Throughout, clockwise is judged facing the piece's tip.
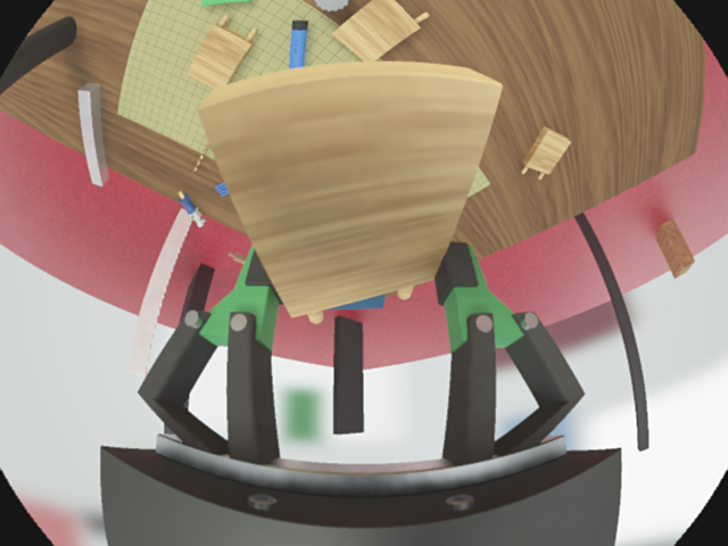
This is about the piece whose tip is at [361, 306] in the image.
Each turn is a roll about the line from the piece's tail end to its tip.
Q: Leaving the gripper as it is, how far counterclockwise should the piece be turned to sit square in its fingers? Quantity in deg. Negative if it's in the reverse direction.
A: 17
